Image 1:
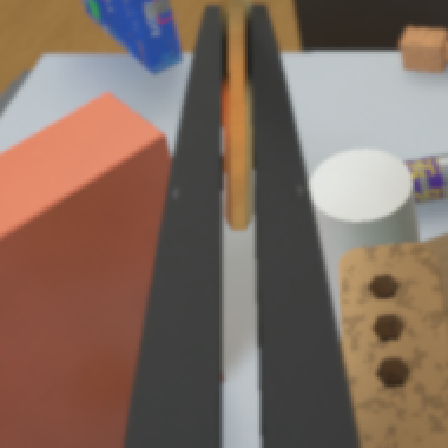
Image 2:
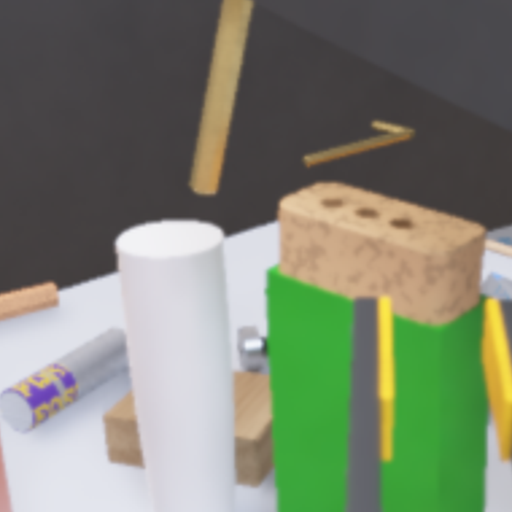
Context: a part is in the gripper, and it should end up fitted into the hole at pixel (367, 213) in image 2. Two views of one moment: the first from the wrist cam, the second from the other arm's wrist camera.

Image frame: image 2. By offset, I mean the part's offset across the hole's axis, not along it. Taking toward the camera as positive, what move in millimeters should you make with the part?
-8.5 mm

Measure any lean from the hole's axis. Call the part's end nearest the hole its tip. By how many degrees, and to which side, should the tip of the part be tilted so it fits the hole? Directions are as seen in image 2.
11° to the right

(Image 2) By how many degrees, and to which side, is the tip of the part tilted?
11° to the left

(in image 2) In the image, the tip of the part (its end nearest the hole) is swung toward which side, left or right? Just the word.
left

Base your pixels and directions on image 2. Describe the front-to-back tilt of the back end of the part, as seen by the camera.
Leaning away from the camera

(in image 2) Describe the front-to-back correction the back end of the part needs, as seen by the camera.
Leaning toward the camera

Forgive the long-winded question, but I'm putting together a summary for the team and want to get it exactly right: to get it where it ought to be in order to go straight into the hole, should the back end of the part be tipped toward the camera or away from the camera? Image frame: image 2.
Toward

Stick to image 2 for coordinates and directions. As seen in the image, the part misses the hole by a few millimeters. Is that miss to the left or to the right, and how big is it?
To the left, 32.7 mm
